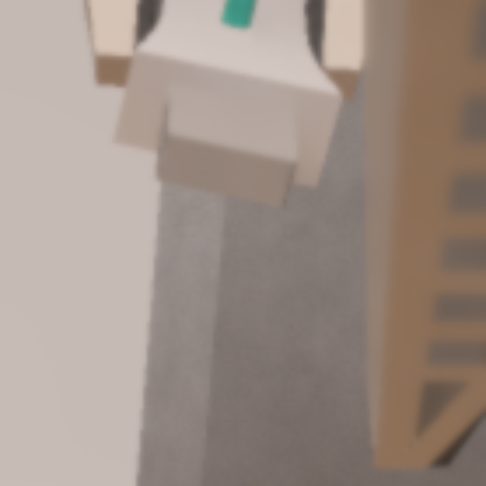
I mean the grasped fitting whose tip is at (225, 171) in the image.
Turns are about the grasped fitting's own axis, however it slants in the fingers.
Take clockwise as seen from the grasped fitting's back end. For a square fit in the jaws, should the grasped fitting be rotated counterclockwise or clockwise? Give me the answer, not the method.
Clockwise

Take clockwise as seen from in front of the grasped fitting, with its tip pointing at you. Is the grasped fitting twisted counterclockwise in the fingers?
No

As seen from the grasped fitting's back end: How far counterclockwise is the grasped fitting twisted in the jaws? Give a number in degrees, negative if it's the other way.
9

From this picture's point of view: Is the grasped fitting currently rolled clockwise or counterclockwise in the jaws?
Clockwise
